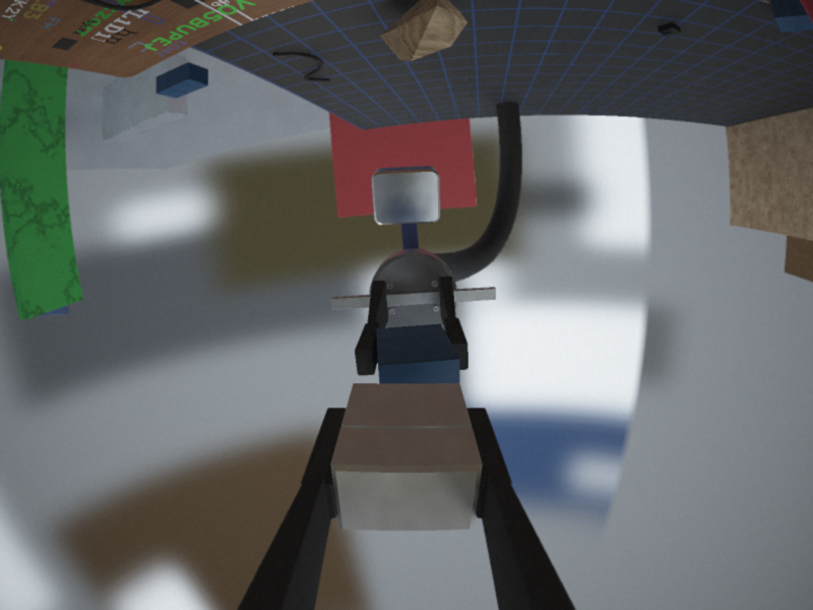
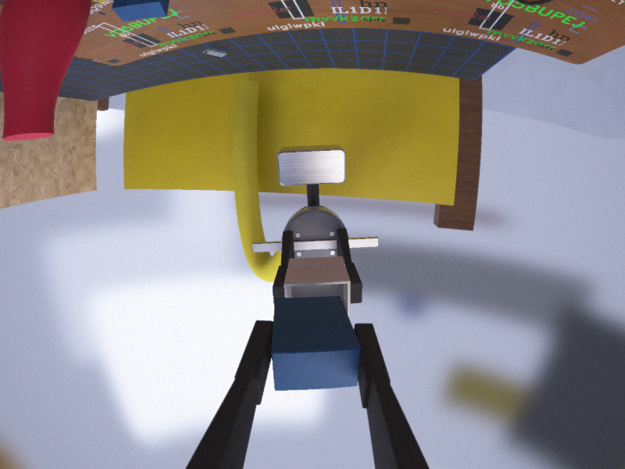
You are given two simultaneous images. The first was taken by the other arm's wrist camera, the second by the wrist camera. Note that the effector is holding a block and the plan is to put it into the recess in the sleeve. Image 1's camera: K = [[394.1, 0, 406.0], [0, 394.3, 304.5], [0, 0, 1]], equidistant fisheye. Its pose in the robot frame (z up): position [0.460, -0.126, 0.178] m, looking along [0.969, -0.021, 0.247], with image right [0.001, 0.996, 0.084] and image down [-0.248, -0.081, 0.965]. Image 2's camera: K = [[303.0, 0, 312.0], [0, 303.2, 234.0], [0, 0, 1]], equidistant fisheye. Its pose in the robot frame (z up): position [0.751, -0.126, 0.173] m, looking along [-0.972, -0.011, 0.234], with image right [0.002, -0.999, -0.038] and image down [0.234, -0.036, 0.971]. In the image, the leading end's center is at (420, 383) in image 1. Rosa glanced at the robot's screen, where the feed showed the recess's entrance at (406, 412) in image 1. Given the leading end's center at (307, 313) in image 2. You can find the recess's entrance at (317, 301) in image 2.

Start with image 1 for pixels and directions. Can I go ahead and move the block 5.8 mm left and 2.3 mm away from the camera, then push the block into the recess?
No. Swing the block's tail end 5° right, pivoting on its leading end. Turn it 3° counterclockwise, as seen from its tail end. Then make that move, and push it straight in.

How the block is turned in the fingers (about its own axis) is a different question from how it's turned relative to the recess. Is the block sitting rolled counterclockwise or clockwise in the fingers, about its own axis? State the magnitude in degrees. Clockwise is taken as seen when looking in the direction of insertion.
counterclockwise, 1°
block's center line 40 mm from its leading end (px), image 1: (411, 349)
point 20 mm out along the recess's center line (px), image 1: (406, 388)
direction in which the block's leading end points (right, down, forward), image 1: [0.08, 0.25, -0.97]
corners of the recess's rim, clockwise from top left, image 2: (286, 286), (347, 283), (347, 316), (289, 318)
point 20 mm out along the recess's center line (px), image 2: (318, 318)
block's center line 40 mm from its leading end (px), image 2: (314, 358)
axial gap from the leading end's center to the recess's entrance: 19.5 mm
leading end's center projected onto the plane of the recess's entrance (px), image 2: (308, 298)
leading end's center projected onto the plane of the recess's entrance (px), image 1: (421, 406)

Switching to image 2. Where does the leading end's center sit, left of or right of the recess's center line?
left

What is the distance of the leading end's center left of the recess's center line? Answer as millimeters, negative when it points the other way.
+5.8
